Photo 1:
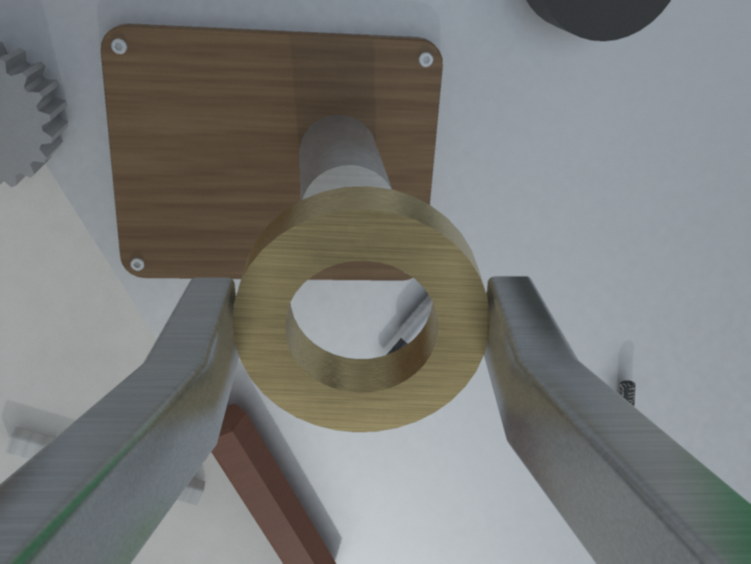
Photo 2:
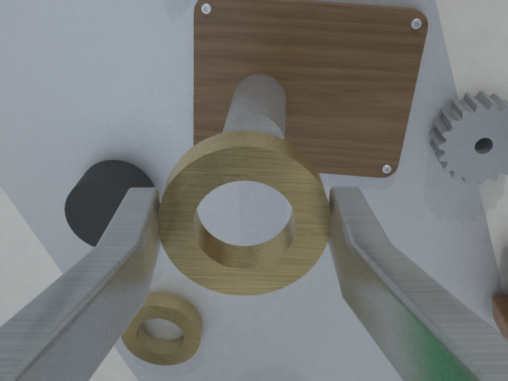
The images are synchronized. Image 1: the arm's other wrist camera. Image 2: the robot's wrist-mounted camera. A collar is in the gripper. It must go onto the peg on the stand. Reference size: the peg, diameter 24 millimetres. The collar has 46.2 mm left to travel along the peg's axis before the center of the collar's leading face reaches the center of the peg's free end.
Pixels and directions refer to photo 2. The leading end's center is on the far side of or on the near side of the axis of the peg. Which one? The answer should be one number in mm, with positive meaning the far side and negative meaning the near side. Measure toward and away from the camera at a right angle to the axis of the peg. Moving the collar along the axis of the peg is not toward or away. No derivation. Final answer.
-1

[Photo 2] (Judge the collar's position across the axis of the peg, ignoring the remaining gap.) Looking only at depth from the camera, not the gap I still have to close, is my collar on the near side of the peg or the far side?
It's on the near side.

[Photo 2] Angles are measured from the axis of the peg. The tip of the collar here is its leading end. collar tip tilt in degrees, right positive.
-4

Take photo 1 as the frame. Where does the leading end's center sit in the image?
(361, 298)

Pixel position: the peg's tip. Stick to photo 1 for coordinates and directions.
(348, 211)

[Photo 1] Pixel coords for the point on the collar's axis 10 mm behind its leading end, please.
(361, 324)

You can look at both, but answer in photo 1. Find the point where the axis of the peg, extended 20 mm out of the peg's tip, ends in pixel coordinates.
(354, 242)

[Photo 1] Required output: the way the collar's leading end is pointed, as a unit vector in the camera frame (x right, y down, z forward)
[-0.02, -0.46, 0.89]

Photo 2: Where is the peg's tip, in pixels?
(252, 144)

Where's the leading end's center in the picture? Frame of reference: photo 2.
(244, 205)

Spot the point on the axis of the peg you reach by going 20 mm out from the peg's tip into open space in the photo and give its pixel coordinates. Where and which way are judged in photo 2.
(248, 168)

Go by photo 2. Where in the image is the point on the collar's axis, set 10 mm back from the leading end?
(244, 223)

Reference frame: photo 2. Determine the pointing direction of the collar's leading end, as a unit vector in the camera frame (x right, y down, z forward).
[-0.02, -0.46, 0.89]

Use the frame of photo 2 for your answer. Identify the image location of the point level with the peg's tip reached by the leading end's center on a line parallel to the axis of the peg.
(254, 142)

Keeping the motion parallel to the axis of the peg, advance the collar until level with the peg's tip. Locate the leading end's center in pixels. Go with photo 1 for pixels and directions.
(346, 214)
